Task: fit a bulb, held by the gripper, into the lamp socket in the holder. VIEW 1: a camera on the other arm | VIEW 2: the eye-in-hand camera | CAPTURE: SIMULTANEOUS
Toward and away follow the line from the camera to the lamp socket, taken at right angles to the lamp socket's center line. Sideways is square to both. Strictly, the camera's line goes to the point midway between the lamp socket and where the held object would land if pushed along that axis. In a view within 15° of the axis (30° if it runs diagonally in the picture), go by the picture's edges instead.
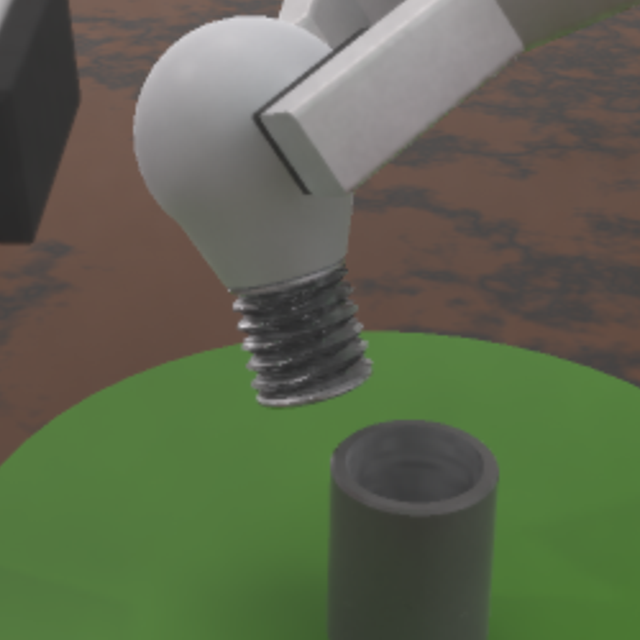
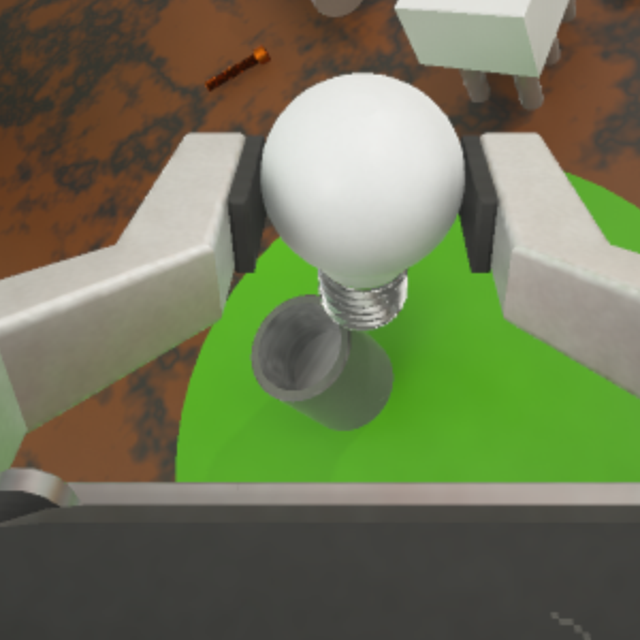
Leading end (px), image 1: x=315, y=388
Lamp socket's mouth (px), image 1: x=414, y=462
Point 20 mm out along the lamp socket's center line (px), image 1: x=422, y=295
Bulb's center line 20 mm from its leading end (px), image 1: x=272, y=217
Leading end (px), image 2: x=362, y=294
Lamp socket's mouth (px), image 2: x=299, y=345
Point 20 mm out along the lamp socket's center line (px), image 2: x=239, y=301
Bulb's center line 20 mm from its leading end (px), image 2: x=362, y=221
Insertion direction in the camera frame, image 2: [0.36, 0.47, 0.81]
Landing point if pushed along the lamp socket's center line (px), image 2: x=371, y=303
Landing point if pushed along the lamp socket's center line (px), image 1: x=315, y=418
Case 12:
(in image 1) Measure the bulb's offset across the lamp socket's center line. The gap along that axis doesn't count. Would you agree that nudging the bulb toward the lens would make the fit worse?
No
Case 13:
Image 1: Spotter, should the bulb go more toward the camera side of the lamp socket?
Yes
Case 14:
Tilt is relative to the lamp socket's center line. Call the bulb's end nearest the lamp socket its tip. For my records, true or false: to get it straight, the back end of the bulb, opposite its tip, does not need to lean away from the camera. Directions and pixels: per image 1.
True
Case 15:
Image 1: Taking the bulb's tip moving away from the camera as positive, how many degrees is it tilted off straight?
-15°
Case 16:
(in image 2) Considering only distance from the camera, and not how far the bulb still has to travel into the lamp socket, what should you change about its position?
Move it farther from the camera
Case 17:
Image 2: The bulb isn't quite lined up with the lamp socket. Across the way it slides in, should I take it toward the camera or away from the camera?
away
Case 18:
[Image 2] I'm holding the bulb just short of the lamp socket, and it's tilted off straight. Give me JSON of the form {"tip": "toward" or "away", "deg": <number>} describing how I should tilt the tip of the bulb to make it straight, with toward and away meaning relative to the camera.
{"tip": "toward", "deg": 11}
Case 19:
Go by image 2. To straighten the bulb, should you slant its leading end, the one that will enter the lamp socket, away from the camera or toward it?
toward
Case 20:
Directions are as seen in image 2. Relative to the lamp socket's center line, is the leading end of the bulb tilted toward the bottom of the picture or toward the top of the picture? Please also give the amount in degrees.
Down, 19°
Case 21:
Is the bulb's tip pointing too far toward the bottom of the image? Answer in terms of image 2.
Yes
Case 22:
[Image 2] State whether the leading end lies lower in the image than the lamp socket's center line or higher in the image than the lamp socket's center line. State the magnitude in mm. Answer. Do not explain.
Higher, 12.9 mm
